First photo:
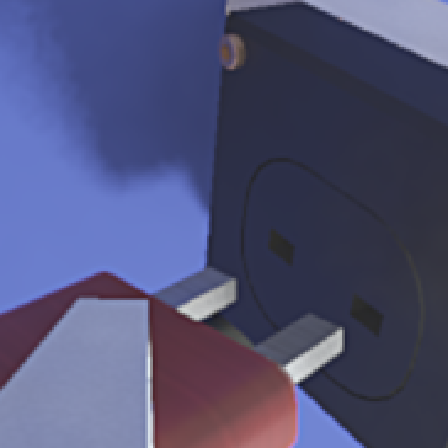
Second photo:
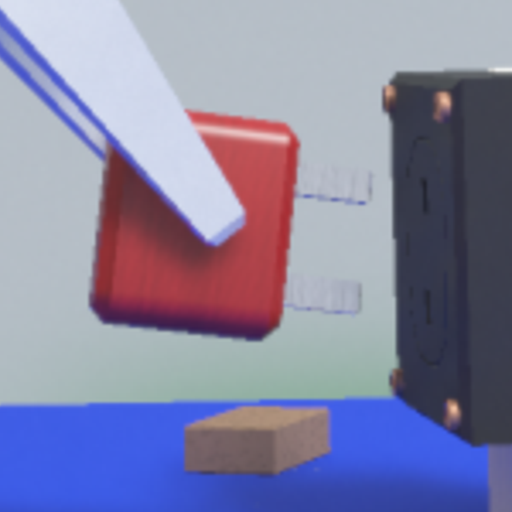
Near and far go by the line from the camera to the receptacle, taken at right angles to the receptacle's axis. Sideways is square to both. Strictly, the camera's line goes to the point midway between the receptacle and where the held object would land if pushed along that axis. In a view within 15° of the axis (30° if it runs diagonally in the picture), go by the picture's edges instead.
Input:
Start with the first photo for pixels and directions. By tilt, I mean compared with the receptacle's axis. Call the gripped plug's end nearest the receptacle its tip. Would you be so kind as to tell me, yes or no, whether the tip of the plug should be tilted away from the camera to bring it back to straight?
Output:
No

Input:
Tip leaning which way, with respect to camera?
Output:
Away from the camera.

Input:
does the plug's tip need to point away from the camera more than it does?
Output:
no

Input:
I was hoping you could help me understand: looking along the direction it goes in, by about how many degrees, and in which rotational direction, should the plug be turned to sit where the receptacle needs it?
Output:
9.6° clockwise

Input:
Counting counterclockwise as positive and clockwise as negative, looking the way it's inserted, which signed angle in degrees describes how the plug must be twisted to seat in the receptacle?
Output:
-9.6°

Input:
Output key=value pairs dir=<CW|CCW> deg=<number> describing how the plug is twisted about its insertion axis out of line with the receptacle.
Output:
dir=CCW deg=9.6

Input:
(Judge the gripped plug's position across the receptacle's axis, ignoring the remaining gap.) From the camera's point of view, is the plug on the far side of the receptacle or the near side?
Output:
The near side

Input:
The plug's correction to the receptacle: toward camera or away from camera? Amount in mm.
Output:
Away from camera, 2.1 mm.

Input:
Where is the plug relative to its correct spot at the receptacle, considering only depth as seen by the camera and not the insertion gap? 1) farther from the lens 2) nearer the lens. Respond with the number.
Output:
2

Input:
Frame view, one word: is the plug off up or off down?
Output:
down

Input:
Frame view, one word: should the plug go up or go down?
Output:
up

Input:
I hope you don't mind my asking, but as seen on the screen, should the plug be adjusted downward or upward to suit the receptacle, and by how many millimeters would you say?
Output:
Upward, 0.9 mm

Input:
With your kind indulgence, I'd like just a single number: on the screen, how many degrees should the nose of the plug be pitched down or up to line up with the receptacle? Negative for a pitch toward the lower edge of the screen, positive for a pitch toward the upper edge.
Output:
-6.7°

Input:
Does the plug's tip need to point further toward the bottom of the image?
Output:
Yes

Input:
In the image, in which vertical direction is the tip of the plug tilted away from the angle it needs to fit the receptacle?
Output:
Up
